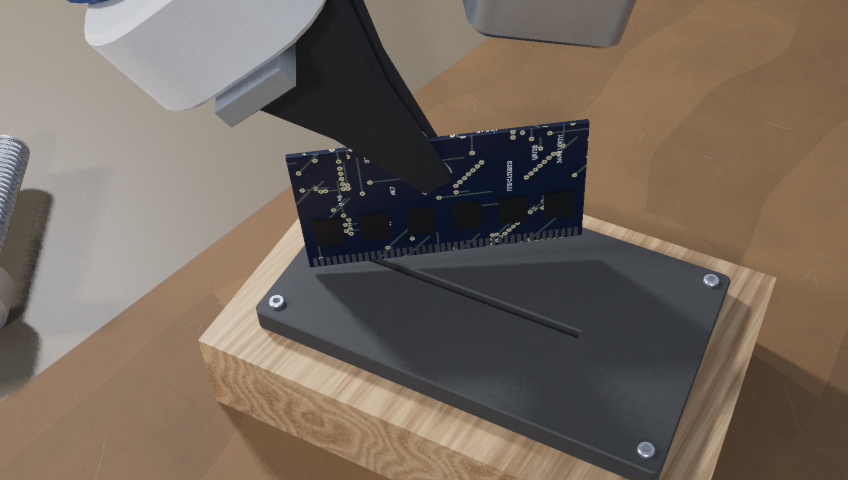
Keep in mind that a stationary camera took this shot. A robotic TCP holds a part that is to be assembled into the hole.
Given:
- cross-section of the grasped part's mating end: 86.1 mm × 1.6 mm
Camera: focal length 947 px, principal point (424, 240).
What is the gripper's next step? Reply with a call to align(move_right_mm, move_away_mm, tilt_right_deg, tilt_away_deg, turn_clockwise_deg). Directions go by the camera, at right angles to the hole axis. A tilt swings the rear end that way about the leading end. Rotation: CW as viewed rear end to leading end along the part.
align(0.4, -10.8, 3, -2, 32)
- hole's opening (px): (446, 285)
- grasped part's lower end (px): (446, 249)
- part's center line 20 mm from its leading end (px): (442, 203)
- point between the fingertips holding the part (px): (438, 174)
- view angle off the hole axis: 40 deg
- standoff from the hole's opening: 4.5 mm
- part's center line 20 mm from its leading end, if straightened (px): (446, 204)
